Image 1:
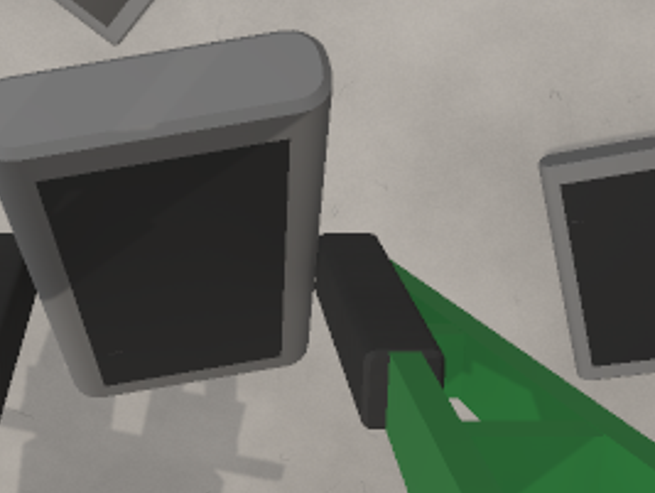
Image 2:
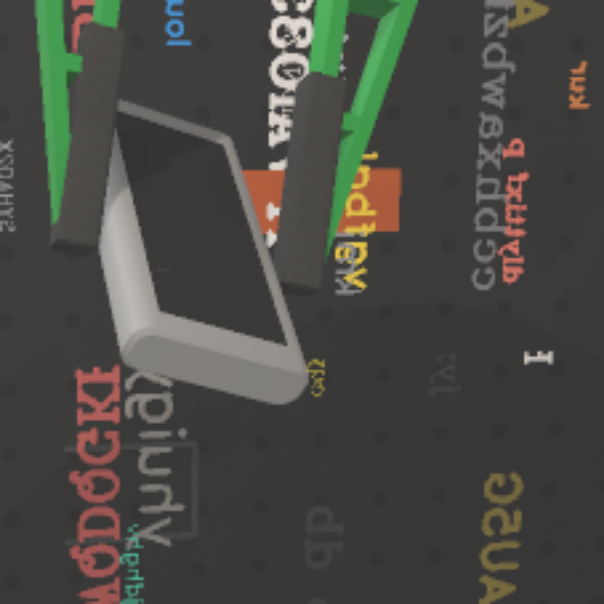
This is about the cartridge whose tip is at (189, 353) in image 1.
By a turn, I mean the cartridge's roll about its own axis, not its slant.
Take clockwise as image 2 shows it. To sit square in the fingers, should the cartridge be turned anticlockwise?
Yes
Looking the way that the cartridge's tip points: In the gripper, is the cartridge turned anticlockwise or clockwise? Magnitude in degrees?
9° anticlockwise
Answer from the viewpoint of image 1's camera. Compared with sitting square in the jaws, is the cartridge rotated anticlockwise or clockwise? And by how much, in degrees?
9° anticlockwise
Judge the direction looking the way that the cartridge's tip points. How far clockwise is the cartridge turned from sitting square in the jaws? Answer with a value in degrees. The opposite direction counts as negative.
-9
